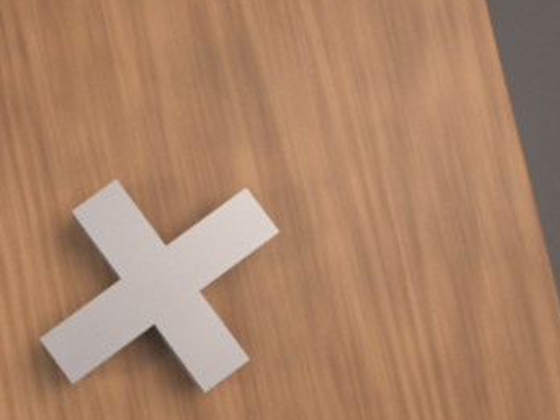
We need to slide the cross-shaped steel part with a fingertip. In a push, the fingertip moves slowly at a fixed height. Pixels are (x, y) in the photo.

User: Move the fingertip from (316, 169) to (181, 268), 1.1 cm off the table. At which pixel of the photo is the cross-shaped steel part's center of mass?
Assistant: (158, 286)

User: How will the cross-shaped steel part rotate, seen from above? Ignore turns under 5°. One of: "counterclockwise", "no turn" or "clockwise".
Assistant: no turn
